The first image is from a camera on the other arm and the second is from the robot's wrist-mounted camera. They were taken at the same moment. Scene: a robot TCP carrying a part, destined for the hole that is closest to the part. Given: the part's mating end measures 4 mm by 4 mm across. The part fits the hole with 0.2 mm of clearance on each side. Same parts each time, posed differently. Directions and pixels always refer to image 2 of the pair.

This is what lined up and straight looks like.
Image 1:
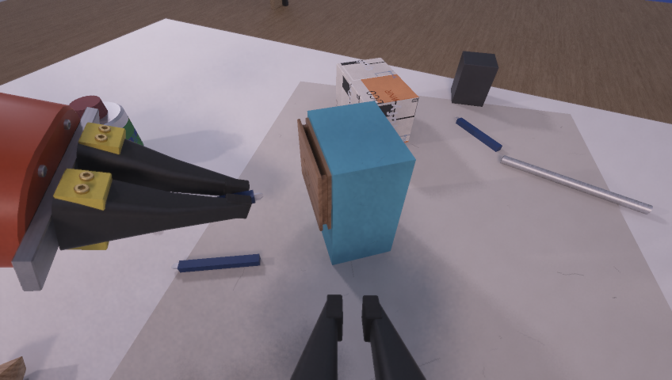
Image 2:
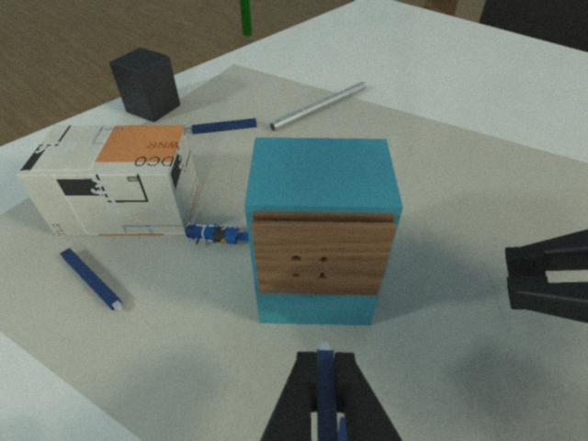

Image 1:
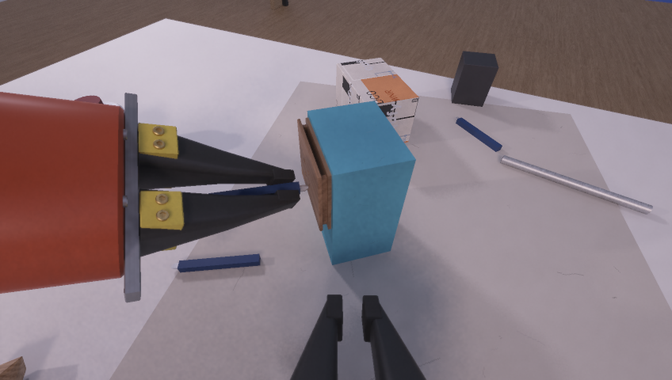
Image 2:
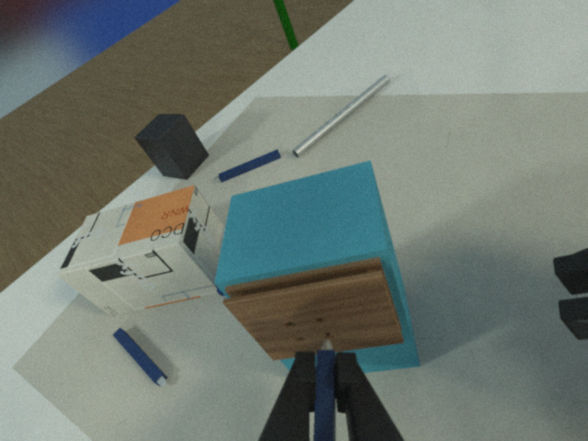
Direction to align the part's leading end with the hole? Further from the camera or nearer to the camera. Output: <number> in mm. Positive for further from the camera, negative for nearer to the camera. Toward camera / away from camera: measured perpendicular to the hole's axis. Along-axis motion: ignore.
-2
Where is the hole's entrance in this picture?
(328, 335)
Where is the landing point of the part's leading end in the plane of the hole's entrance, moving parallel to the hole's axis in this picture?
(326, 338)
